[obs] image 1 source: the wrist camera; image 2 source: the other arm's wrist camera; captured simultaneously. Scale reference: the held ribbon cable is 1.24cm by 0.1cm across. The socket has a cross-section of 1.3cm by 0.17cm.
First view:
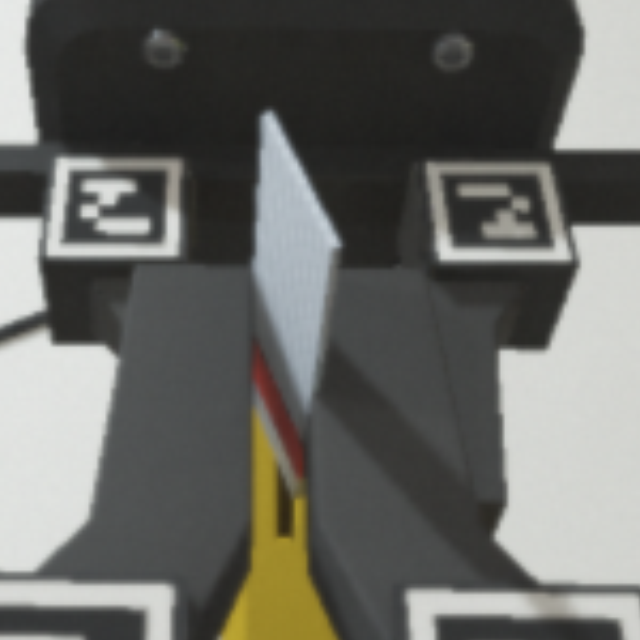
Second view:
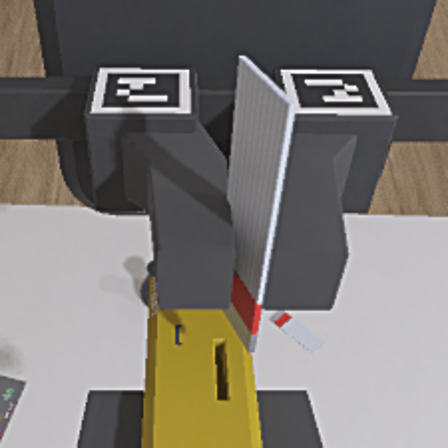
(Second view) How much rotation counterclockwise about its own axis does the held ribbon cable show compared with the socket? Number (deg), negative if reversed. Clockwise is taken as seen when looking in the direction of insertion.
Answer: 20.5
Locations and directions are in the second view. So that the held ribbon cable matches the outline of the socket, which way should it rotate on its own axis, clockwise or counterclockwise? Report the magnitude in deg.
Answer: 20.5 degrees clockwise
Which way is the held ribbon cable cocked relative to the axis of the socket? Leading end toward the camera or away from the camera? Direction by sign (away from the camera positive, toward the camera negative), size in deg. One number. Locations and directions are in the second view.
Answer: 0.0
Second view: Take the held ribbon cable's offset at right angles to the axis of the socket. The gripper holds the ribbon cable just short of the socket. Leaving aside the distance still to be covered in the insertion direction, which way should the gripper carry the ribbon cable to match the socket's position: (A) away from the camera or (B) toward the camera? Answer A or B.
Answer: B
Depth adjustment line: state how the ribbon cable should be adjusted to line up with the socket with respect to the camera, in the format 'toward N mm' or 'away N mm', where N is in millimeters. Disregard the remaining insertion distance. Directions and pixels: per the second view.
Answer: toward 1.3 mm
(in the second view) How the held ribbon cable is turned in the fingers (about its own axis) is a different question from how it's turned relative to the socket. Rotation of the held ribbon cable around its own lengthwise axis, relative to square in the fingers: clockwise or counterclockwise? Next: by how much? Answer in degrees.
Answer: 20.5 degrees counterclockwise
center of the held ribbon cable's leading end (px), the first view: (274, 439)
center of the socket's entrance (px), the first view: (286, 474)
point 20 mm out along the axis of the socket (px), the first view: (299, 367)
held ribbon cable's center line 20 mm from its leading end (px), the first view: (286, 317)
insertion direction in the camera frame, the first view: [-0.01, 0.62, 0.79]
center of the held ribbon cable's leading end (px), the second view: (234, 325)
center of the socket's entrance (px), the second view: (220, 368)
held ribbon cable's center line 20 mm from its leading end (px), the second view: (248, 215)
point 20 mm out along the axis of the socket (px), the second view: (230, 276)
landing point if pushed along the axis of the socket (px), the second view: (229, 363)
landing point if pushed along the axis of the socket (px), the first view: (269, 484)
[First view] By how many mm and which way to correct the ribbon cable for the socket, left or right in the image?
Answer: 1.5 mm right
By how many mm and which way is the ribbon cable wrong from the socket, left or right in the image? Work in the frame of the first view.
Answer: 1.5 mm left
